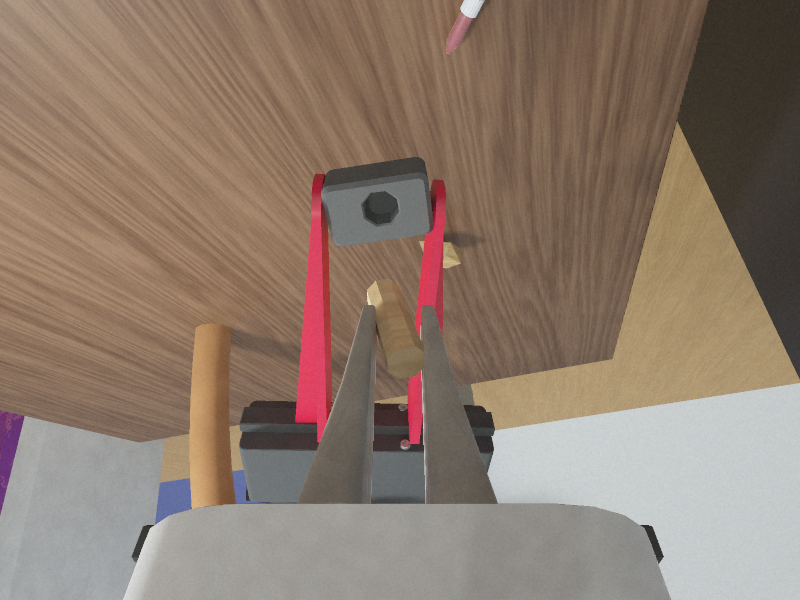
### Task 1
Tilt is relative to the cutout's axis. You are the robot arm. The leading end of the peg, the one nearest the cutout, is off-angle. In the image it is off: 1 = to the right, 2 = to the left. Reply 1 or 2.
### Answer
2
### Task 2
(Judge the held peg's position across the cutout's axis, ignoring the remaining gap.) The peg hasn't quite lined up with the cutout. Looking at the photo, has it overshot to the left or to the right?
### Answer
It has overshot to the right.
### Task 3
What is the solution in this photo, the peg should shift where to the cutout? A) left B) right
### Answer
A
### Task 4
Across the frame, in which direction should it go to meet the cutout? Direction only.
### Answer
left
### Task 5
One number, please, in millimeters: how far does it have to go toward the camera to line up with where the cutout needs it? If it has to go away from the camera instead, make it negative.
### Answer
+15.2 mm
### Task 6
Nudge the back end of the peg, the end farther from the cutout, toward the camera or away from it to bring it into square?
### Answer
Away from it
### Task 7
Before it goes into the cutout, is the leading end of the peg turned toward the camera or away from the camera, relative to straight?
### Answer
away
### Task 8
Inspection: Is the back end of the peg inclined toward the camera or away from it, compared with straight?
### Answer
The back end is inclined 2° toward the camera.
